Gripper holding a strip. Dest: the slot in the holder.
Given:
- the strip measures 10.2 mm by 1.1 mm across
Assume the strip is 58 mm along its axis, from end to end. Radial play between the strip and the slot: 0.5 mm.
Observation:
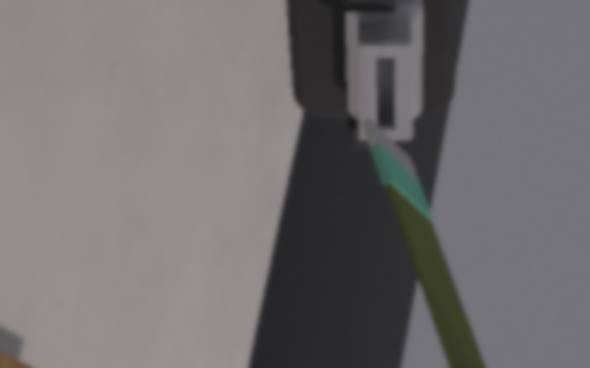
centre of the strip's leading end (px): [386, 140]
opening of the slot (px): [385, 94]
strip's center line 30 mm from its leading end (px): [461, 347]
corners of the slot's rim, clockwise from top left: [376, 59], [393, 59], [393, 128], [377, 128]
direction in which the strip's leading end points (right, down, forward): [-0.27, -0.76, 0.59]
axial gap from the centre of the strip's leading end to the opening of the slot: 11.0 mm
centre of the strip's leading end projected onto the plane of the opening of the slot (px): [385, 85]
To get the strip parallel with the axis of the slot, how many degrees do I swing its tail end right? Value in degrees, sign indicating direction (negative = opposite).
-14
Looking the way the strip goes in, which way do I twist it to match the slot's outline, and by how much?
Clockwise, 31°
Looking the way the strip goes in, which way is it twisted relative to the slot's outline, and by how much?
Counterclockwise, 31°
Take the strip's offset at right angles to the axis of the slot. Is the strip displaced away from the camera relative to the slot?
No
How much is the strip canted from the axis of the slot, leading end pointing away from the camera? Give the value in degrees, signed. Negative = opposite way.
-9
